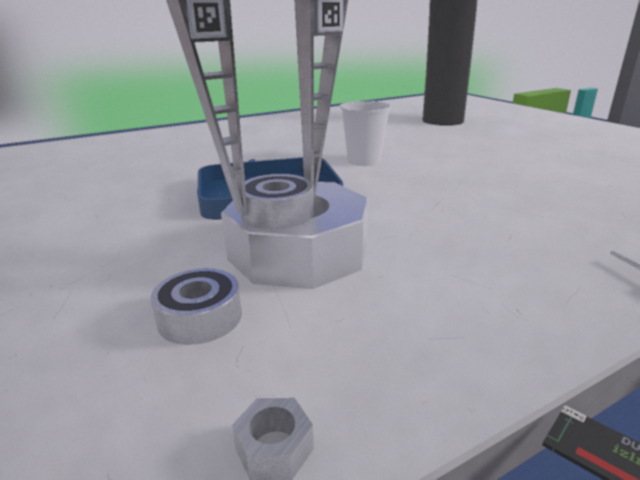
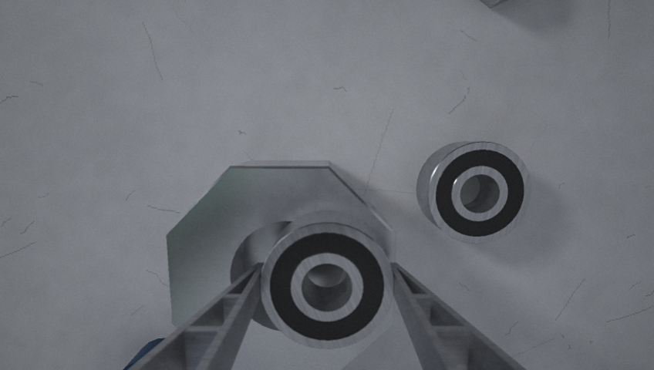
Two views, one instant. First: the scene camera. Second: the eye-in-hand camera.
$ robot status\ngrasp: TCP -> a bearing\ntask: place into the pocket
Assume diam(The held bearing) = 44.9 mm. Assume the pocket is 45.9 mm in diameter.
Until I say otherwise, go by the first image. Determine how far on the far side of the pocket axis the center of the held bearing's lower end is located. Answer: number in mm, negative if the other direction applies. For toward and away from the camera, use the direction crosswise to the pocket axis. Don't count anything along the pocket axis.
-12

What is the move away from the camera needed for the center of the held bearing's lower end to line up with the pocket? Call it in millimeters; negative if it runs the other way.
12

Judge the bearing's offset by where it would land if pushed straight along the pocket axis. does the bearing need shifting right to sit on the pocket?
yes

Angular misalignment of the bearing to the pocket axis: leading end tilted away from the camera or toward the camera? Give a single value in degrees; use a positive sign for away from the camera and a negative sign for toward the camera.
0.0

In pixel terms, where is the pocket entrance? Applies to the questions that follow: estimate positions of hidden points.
[294, 205]

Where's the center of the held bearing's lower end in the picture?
[277, 213]

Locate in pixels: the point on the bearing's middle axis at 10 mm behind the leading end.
[276, 198]

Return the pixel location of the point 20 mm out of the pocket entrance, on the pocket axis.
[292, 176]

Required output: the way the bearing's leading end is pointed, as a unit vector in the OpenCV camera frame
[0.01, 0.89, 0.46]

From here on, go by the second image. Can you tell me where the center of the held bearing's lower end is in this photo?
[326, 266]

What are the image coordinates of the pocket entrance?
[288, 277]

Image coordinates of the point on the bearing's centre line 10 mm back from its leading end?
[326, 277]

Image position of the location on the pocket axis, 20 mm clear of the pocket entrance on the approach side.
[281, 304]

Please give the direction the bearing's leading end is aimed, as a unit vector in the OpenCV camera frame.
[0.00, -0.14, 0.99]

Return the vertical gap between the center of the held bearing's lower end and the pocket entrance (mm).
0

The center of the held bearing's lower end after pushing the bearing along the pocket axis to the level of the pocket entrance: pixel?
[326, 266]

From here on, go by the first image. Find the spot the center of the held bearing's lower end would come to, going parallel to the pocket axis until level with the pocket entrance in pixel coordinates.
[277, 213]
